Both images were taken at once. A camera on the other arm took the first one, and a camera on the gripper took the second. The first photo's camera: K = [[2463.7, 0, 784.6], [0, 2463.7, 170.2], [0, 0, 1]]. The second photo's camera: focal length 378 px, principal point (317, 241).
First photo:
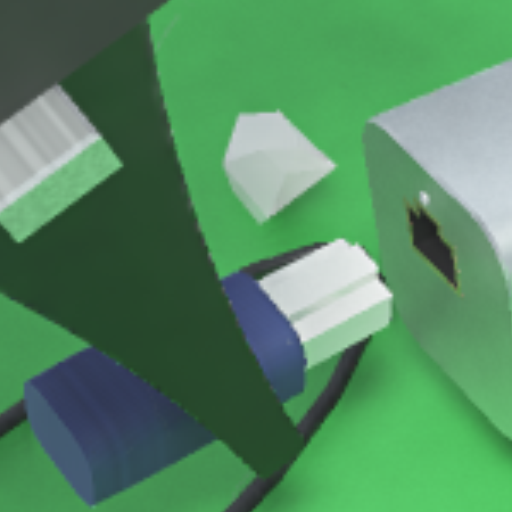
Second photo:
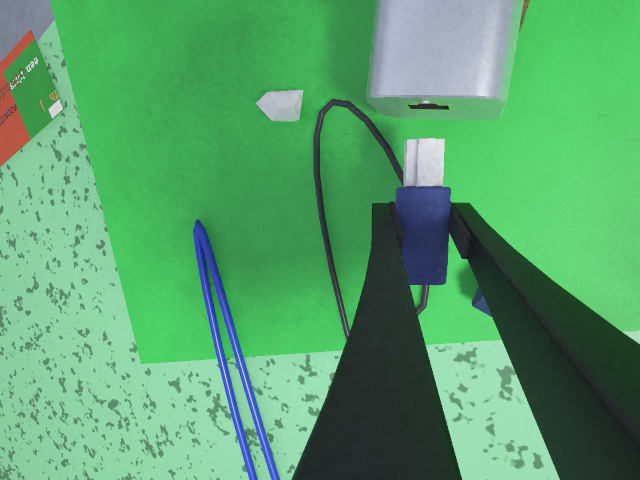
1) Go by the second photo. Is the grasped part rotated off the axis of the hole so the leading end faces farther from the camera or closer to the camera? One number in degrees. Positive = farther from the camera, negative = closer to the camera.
1

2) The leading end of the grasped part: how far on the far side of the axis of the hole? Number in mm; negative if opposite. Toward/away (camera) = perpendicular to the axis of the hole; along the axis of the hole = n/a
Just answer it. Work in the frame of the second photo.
0.7

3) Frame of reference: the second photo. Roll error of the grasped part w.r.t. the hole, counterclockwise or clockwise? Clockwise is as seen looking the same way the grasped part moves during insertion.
clockwise

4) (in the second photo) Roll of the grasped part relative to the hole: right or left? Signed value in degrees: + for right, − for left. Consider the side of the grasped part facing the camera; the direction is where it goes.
16

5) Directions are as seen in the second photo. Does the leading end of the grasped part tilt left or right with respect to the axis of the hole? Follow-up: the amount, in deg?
6 degrees left

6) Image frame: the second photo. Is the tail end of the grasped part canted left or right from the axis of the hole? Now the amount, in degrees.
6 degrees right
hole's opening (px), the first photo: (432, 247)
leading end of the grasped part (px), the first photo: (367, 280)
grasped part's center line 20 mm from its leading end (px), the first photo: (239, 347)
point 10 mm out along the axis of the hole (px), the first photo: (368, 276)
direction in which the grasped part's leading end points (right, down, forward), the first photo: [0.75, -0.42, 0.52]
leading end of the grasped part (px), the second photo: (423, 140)
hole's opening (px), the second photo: (428, 107)
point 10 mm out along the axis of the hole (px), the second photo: (424, 139)
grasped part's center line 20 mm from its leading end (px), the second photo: (421, 202)
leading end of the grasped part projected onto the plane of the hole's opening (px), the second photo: (428, 107)
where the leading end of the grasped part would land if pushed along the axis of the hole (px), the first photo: (432, 250)

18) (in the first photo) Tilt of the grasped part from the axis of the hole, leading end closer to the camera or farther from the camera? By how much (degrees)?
5 degrees farther
